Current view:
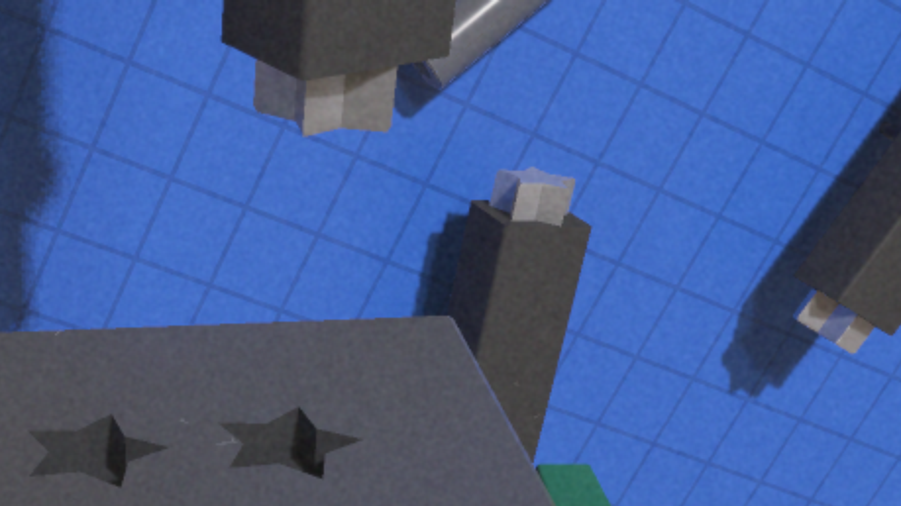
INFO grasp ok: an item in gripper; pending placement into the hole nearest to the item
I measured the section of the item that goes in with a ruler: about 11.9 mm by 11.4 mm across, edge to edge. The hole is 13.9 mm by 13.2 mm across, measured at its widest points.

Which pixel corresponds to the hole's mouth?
(286, 442)
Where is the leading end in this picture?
(328, 115)
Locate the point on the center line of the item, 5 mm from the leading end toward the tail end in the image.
(333, 55)
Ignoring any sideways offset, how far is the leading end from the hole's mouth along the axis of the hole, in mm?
31 mm
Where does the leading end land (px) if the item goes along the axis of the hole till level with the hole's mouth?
(308, 436)
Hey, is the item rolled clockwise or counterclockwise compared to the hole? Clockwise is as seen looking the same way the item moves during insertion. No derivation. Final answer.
counterclockwise
